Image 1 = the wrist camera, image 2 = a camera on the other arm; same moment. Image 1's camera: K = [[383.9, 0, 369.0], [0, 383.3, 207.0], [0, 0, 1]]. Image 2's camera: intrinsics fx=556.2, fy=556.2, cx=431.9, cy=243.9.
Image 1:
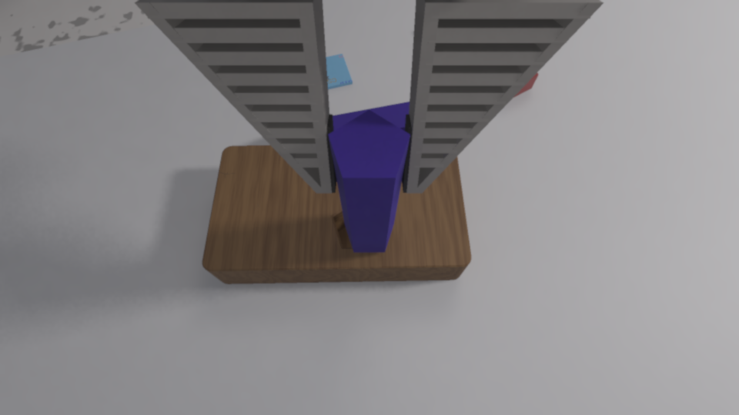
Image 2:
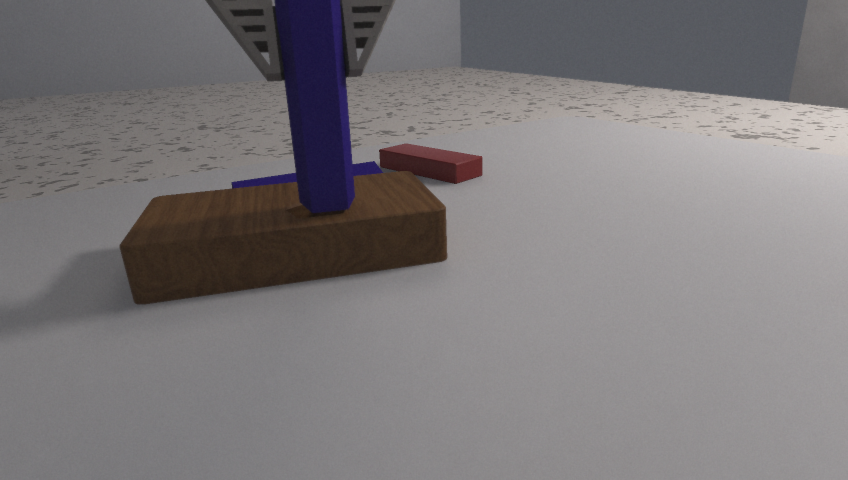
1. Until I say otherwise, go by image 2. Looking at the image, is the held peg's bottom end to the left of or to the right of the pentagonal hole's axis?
right

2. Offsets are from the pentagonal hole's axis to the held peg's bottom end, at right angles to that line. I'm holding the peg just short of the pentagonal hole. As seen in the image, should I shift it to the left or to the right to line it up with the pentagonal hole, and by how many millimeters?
To the left, 3.8 mm

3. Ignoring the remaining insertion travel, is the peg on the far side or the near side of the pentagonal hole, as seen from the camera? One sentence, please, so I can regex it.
It is on the near side.

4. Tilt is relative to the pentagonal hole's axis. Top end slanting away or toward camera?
toward

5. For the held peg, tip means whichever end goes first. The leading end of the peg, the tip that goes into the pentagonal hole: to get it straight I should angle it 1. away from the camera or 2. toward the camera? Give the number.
2

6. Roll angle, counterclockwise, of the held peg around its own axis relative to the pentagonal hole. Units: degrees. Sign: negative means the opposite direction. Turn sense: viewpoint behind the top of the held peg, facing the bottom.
-1

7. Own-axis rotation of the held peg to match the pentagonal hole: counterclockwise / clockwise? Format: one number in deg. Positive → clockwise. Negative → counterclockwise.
-1
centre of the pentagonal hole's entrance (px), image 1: [360, 224]
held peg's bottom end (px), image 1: [369, 231]
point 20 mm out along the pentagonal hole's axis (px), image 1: [359, 203]
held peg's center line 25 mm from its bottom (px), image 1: [369, 210]
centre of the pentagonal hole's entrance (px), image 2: [318, 207]
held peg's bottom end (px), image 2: [328, 202]
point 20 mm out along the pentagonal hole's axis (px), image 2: [312, 155]
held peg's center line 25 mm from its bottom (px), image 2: [321, 136]
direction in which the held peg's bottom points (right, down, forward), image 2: [0.01, 0.90, 0.44]
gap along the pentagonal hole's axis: 2.8 mm
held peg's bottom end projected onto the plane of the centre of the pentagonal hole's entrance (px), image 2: [329, 209]
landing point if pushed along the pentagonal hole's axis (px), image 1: [369, 234]

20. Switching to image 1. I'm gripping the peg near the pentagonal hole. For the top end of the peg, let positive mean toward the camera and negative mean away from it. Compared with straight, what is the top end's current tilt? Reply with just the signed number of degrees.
5
